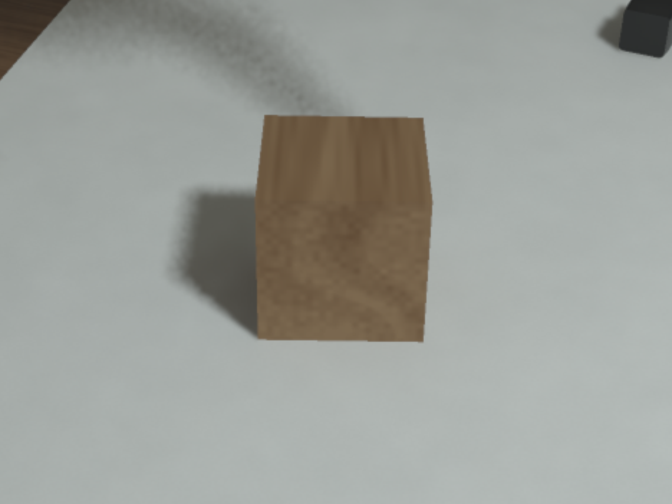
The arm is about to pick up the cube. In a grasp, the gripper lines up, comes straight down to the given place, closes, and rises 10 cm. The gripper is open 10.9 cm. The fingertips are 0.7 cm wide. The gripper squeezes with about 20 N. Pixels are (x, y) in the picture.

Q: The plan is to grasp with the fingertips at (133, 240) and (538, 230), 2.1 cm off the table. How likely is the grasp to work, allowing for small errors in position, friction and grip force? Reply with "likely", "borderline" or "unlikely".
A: likely
